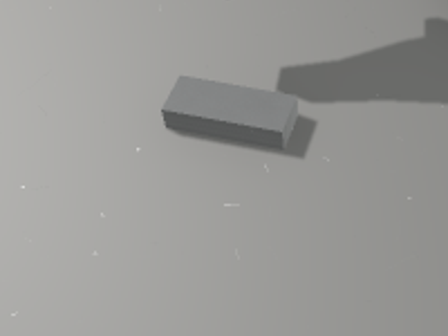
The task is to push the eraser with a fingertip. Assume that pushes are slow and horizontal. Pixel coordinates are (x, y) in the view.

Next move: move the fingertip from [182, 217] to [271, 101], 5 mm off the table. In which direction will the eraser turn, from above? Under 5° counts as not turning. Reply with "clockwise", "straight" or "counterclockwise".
counterclockwise
